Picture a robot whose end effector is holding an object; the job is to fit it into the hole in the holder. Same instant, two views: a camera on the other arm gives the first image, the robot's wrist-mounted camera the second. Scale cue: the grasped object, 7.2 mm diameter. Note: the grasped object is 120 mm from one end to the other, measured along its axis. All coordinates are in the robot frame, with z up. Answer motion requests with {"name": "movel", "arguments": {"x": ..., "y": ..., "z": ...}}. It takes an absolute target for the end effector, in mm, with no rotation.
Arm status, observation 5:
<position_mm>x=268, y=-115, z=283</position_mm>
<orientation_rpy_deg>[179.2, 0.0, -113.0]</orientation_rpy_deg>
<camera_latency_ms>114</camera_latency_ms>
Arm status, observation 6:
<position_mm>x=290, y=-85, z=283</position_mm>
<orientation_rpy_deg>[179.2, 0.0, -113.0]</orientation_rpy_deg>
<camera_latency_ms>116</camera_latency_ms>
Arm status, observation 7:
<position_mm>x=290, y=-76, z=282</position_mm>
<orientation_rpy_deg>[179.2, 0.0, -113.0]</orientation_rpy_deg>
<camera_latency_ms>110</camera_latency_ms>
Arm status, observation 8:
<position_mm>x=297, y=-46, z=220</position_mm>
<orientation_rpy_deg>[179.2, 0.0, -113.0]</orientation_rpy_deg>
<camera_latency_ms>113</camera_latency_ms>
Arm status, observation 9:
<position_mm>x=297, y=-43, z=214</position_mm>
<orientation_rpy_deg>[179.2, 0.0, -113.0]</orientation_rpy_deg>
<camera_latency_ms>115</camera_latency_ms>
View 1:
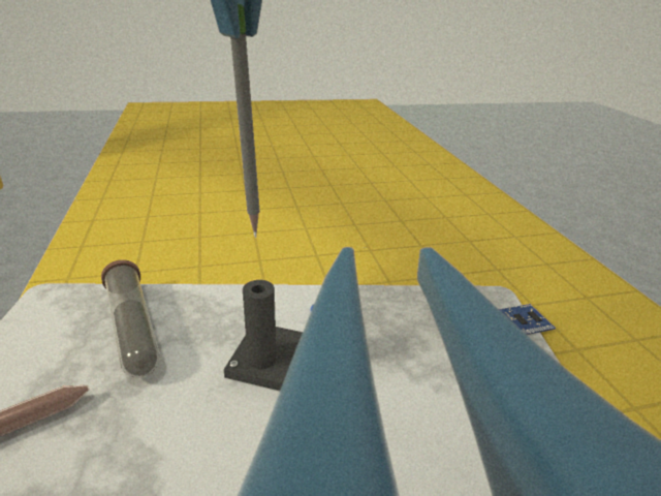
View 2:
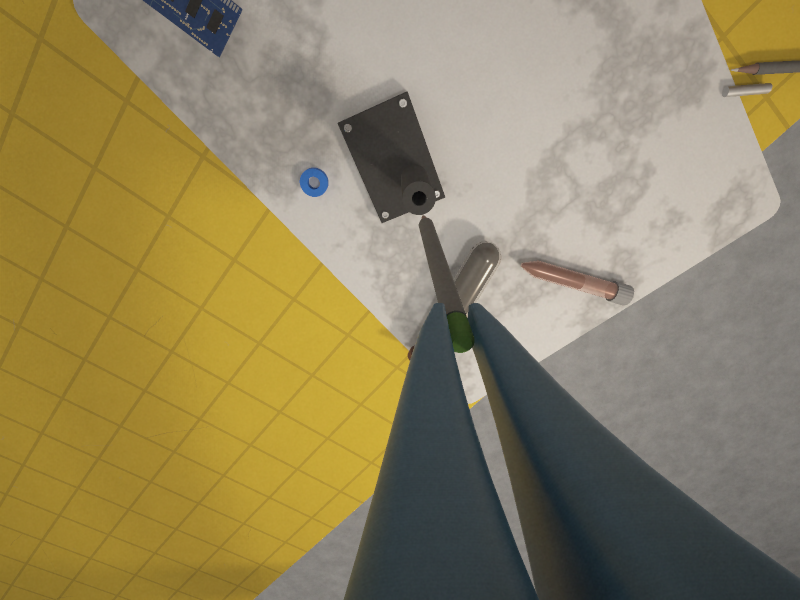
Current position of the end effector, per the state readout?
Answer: x=297, y=-43, z=214
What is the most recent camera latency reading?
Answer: 115 ms
